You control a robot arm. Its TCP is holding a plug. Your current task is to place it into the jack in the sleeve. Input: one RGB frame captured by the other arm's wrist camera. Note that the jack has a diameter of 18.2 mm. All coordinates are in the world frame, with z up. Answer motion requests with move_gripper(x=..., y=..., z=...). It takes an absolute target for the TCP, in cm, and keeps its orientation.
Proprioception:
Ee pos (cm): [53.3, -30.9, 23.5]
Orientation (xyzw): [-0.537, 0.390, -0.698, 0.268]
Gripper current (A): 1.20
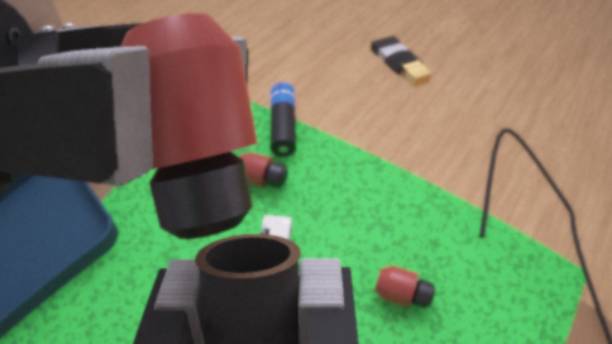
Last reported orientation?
[-0.537, 0.390, -0.698, 0.268]
